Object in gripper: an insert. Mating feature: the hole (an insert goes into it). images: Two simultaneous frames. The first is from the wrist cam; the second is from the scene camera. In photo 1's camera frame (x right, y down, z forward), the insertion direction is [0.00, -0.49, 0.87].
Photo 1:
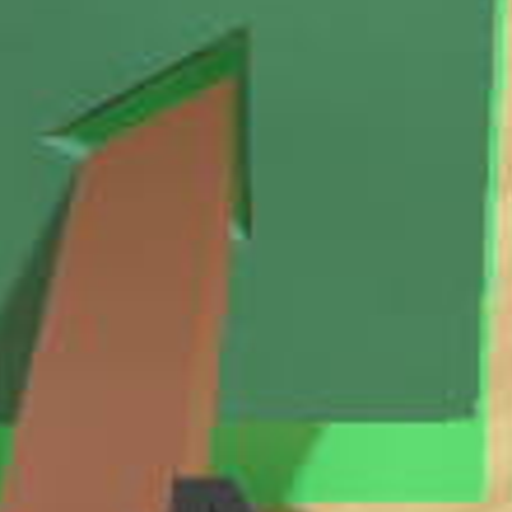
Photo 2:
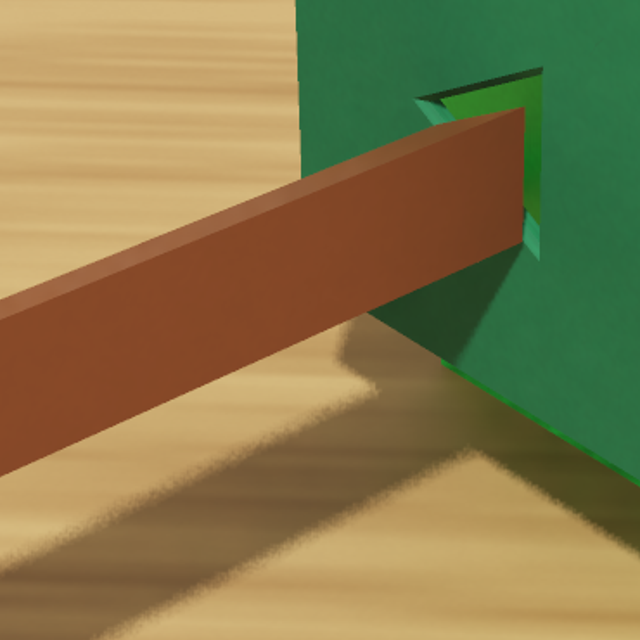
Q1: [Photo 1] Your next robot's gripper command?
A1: Swing the insert's tail end 2 degrees right, pivoting on its leading end. Shift the insert 1 mm closer to the camera. Then slide it straight in.
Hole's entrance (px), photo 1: (179,138)
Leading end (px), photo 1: (181,155)
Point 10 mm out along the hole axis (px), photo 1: (175,197)
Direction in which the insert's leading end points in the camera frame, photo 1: [0.04, -0.49, 0.87]
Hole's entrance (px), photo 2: (496,142)
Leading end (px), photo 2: (494,157)
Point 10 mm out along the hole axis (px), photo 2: (404,184)
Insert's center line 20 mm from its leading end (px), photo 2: (296,240)
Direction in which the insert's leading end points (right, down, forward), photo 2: [0.73, -0.30, 0.61]
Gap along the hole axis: 0 mm
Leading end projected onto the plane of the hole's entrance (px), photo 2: (498,156)
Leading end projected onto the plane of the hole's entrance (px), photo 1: (181,153)
